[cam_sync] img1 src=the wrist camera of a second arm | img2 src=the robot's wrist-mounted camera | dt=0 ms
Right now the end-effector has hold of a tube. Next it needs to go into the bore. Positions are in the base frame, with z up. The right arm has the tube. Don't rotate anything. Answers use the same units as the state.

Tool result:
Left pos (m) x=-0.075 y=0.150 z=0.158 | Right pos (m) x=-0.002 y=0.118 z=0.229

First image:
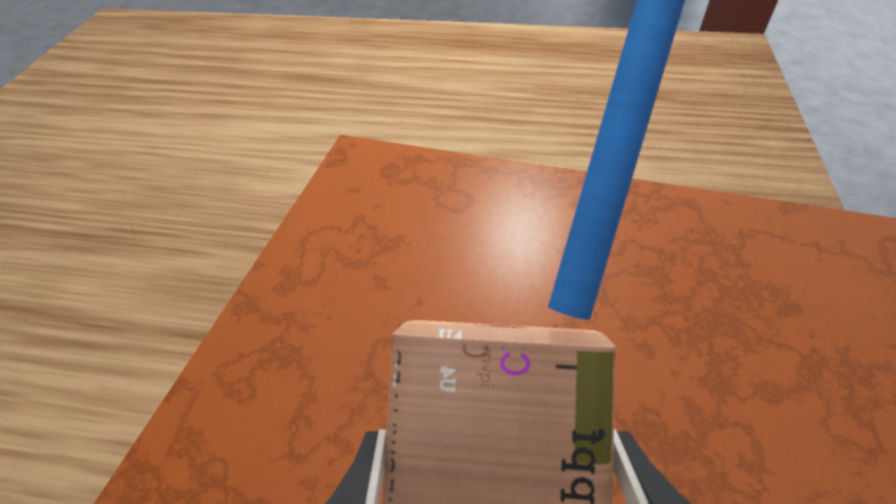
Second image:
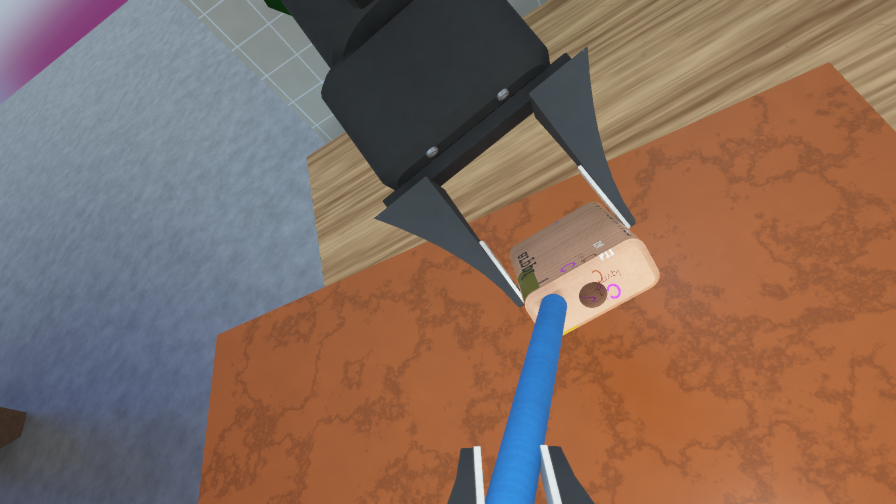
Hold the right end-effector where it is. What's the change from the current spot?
x=0.000 y=0.000 z=0.000
